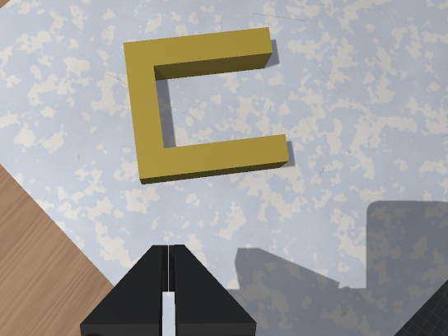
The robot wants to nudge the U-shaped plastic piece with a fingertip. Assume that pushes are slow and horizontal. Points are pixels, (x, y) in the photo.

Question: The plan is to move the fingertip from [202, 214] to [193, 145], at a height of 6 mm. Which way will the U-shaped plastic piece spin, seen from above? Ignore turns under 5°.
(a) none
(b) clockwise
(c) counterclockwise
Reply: a
